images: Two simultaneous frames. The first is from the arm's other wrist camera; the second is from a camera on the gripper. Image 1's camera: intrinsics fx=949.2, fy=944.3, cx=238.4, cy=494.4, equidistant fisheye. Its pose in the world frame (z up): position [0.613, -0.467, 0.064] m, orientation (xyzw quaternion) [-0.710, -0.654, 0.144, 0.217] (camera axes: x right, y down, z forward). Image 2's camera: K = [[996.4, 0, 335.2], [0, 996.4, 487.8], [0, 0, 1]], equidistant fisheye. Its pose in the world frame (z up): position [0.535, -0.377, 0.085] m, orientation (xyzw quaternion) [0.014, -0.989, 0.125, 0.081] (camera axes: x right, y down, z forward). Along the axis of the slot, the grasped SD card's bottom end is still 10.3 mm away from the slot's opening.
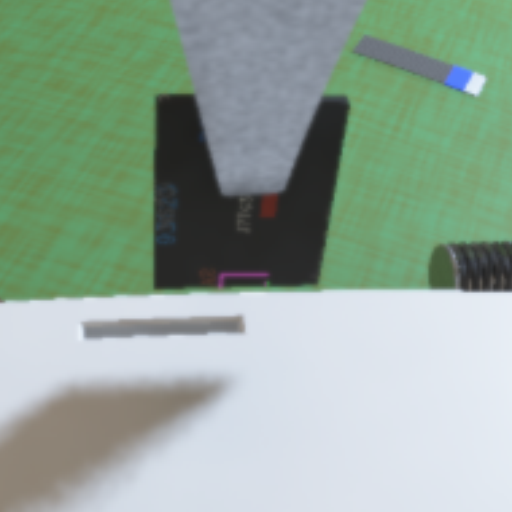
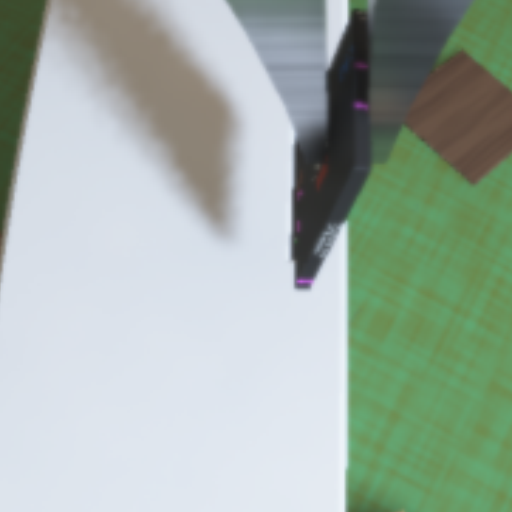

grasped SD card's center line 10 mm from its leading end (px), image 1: (240, 231)
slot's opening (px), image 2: (300, 190)
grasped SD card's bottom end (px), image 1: (235, 283)
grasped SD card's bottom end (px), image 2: (303, 215)
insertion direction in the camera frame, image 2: [-0.16, 0.24, 0.96]

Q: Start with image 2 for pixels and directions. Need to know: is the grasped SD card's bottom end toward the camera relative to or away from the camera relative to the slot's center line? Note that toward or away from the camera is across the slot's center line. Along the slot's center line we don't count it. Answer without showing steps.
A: toward
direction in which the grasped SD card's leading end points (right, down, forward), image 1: [-0.07, 0.56, 0.82]
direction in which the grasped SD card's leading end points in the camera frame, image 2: [-0.24, 0.24, 0.94]
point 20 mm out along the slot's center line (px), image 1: (164, 234)

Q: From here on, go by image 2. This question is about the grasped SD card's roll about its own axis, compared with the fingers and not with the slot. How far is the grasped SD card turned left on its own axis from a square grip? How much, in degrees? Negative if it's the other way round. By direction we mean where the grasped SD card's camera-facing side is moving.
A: 0
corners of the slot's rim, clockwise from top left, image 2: (294, 127), (309, 128), (306, 259), (290, 257)
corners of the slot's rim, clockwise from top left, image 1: (82, 324), (239, 318), (241, 330), (82, 336)
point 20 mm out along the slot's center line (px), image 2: (319, 118)
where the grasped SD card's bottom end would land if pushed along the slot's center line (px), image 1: (230, 328)
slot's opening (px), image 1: (161, 327)

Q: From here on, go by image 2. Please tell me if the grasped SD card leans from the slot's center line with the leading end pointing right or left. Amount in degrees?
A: 4 degrees left
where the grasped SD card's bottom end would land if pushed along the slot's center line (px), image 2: (293, 249)
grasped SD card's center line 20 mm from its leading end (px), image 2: (337, 139)

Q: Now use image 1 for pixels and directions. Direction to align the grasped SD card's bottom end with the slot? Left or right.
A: left

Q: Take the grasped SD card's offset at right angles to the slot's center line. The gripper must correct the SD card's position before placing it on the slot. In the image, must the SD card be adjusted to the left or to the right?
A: To the left
